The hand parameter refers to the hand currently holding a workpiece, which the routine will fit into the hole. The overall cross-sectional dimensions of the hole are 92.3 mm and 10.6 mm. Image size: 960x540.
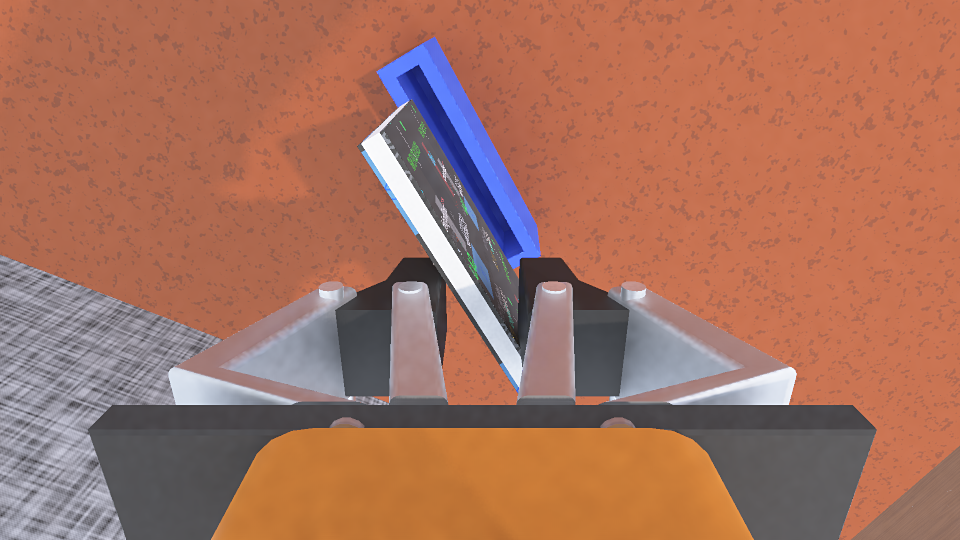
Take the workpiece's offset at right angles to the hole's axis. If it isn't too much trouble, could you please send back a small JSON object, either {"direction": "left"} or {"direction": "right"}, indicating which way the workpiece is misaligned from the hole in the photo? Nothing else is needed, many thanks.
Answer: {"direction": "right"}
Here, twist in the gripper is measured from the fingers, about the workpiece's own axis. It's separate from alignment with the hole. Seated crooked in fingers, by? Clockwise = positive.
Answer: -29.8°
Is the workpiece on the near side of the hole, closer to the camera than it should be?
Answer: No
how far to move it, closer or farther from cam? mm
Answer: closer, 5.0 mm
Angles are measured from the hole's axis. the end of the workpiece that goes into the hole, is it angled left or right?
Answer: left
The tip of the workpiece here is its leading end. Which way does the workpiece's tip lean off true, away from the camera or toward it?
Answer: Away
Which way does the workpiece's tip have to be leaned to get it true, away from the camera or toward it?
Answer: Toward
